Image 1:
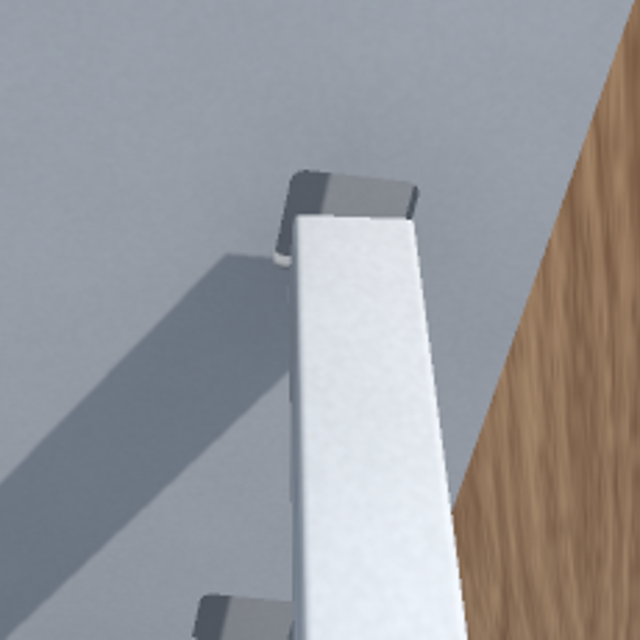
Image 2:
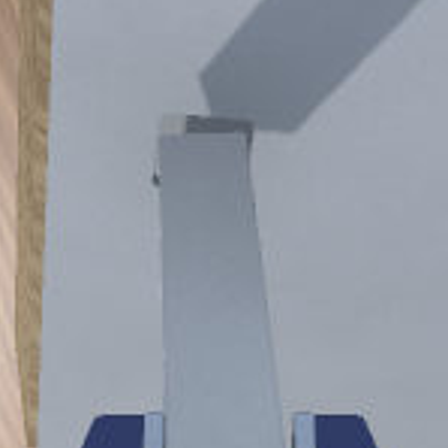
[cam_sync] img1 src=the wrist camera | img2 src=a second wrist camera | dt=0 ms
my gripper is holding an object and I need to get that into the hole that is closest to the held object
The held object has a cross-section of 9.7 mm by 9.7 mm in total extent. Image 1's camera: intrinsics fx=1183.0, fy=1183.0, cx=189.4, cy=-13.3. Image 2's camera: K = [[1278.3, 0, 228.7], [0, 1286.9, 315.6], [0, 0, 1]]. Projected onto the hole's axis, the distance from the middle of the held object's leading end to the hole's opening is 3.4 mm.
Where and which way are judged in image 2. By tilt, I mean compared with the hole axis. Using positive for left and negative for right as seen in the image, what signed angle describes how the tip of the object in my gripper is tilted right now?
2.5°
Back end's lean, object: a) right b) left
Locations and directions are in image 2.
a
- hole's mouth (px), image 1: (345, 226)
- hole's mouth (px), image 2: (203, 155)
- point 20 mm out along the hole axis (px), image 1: (374, 412)
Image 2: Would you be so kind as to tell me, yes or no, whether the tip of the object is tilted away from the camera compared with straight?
Yes
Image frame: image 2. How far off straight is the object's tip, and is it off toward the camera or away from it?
7.4°, away from the camera
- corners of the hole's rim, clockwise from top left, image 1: (292, 168), (422, 183), (394, 281), (271, 268)
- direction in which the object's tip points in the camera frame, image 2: [-0.06, -0.63, 0.77]
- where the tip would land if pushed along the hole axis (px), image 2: (202, 152)
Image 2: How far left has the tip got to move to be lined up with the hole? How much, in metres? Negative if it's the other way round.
-0.0001
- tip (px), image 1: (349, 257)
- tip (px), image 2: (202, 171)
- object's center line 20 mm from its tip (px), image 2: (210, 281)
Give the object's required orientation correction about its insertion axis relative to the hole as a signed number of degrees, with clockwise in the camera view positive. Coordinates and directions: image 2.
7.5°
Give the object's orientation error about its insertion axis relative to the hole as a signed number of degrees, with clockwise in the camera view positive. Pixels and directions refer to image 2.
-7.5°
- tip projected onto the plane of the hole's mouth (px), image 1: (345, 231)
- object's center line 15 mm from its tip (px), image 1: (360, 416)
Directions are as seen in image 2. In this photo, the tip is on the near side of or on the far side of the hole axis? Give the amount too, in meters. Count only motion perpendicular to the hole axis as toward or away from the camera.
0.0005 m to the near side
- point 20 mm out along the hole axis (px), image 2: (202, 279)
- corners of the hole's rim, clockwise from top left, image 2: (159, 111), (257, 121), (244, 195), (151, 187)
